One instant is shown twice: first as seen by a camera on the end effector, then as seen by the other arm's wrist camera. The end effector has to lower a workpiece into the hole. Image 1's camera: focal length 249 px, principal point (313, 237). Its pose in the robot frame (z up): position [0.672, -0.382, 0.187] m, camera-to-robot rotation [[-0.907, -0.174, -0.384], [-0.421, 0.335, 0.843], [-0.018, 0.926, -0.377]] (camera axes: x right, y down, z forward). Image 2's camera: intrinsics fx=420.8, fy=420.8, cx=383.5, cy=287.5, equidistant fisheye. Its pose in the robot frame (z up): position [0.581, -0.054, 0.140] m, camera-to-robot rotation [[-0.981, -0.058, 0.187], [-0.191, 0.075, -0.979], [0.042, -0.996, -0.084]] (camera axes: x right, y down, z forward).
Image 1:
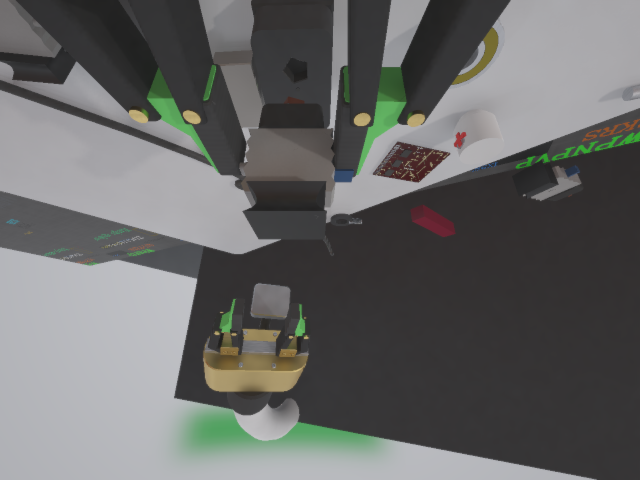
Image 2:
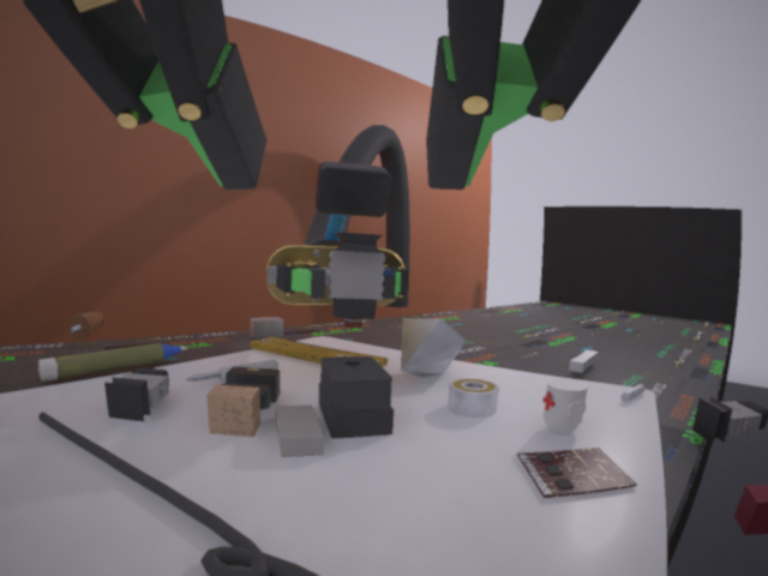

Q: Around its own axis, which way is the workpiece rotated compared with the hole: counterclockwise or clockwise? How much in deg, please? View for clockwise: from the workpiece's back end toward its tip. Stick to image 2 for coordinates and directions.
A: 1 degree clockwise

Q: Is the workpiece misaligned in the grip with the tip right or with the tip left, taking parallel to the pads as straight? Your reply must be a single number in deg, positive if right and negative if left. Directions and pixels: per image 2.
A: -1
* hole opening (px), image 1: (296, 71)
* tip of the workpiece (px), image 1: (293, 107)
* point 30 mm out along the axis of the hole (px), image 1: (293, 118)
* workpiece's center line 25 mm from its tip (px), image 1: (291, 152)
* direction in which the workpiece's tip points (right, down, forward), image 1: [0.00, -0.93, 0.38]
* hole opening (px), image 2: (352, 363)
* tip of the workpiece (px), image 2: (353, 326)
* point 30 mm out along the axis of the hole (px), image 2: (353, 316)
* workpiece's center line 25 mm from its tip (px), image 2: (355, 287)
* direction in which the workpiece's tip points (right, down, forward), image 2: [-0.06, 1.00, 0.08]
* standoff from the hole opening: 24 mm
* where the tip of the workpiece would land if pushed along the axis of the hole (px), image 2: (352, 363)
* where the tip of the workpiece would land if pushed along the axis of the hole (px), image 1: (296, 71)
